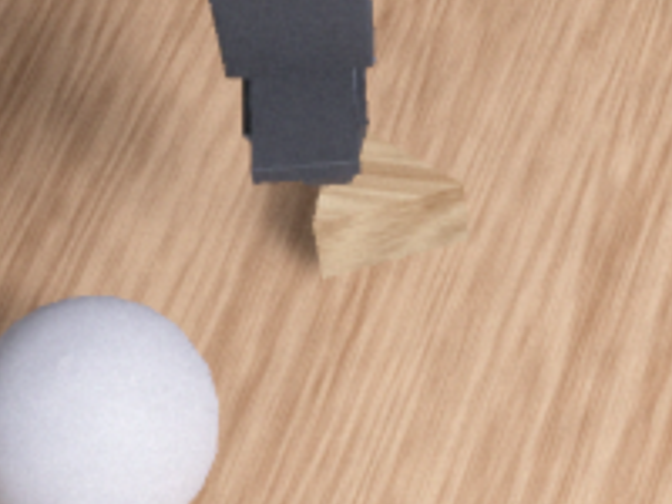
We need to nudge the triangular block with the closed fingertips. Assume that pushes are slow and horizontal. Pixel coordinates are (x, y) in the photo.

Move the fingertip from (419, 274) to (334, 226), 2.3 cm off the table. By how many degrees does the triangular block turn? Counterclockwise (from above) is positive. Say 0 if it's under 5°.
-24
